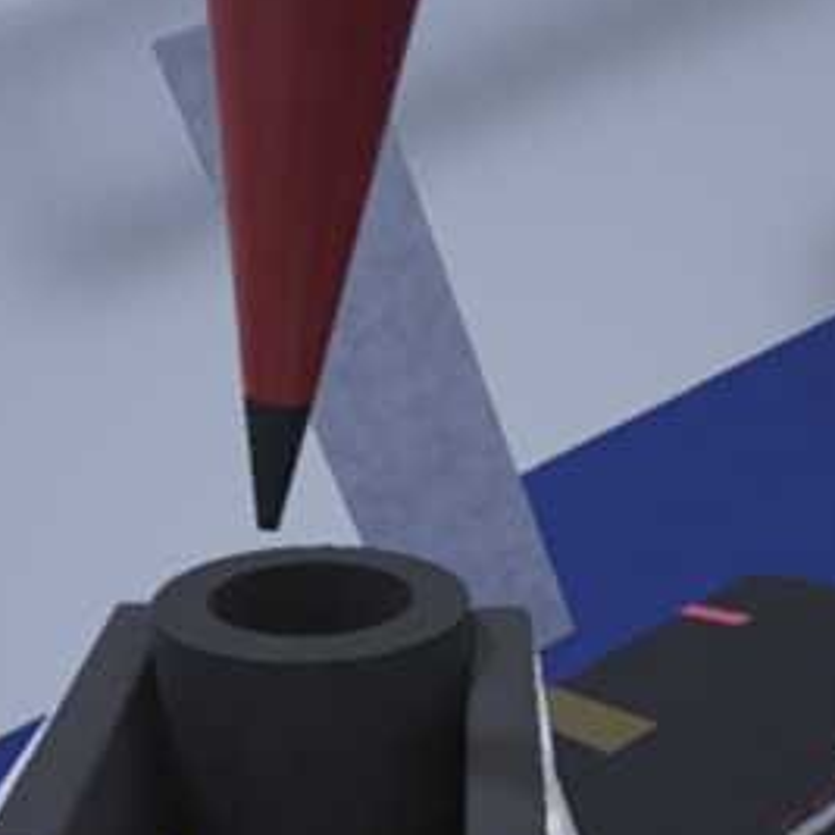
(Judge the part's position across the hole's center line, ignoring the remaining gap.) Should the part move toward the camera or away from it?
away
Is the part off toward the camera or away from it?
toward
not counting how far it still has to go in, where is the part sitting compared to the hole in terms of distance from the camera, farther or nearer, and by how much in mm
nearer, 10.4 mm
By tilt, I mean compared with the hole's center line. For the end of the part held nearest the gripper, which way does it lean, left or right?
right
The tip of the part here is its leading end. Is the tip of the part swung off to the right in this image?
No.
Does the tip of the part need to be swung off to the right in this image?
Yes.
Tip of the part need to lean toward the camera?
Yes
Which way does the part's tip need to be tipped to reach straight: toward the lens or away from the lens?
Toward the lens, by 4°.
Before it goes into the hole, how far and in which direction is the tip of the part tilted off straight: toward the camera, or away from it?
4° away from the camera
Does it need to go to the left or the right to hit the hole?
right
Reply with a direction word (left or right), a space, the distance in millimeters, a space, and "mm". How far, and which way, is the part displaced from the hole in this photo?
left 2.9 mm
